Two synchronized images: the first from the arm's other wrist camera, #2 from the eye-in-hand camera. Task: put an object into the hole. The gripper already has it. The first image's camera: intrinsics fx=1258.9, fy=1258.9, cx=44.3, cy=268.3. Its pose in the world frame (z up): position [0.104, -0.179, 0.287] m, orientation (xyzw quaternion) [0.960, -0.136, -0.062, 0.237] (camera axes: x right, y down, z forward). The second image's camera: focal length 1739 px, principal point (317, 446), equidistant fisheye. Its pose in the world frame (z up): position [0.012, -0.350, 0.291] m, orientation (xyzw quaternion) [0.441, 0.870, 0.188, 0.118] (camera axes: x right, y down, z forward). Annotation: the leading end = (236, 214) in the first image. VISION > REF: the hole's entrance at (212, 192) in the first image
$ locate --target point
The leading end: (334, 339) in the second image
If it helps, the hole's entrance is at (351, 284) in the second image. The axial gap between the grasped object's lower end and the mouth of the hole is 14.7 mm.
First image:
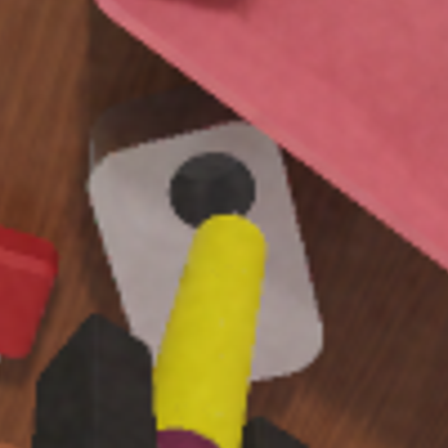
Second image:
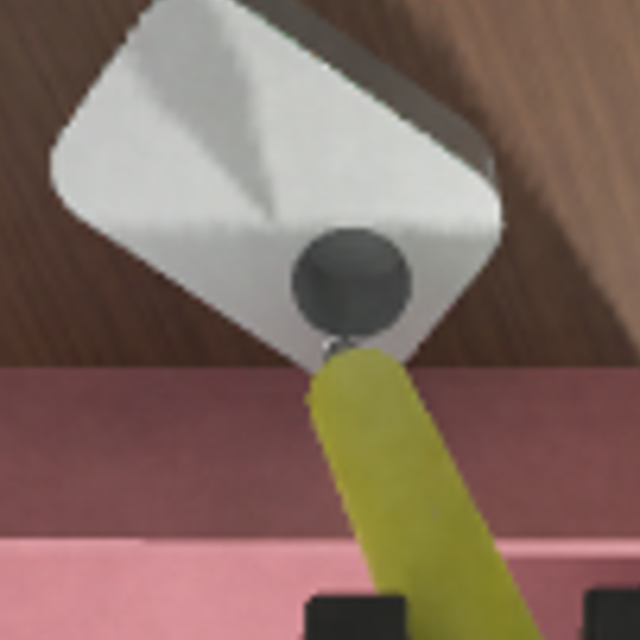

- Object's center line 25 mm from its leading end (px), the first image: (227, 256)
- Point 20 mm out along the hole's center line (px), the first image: (218, 232)
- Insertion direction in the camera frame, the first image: [0.05, -0.47, 0.88]
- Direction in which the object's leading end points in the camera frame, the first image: [0.21, -0.36, 0.91]
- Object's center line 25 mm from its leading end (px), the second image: (363, 404)
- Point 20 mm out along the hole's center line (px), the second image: (348, 330)
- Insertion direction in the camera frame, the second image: [0.04, -0.43, 0.90]
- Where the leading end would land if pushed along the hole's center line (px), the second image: (337, 305)
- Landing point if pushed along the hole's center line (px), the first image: (231, 185)

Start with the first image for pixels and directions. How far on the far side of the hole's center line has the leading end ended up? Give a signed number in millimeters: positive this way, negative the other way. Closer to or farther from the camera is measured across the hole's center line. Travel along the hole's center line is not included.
-0.7

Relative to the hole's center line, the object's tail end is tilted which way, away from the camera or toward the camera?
Toward

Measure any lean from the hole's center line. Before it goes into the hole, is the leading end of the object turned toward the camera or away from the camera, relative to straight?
away

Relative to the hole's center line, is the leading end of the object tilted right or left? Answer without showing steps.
Right

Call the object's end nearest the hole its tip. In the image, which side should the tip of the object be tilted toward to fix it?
Left
